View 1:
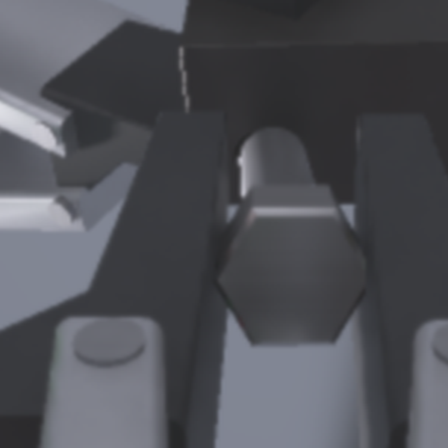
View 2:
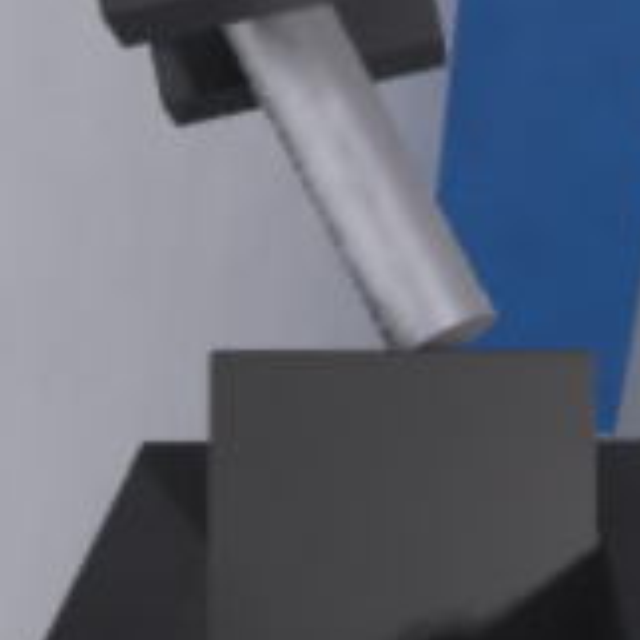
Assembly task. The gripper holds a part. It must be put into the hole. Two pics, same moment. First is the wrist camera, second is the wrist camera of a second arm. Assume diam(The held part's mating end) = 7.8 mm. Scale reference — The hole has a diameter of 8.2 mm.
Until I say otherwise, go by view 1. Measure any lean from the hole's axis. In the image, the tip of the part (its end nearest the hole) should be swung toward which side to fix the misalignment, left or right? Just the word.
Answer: right

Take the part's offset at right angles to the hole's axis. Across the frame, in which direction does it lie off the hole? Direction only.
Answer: right

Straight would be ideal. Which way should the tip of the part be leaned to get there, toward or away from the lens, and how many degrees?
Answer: Toward the lens, 27°

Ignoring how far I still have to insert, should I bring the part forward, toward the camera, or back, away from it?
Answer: I should bring it back.
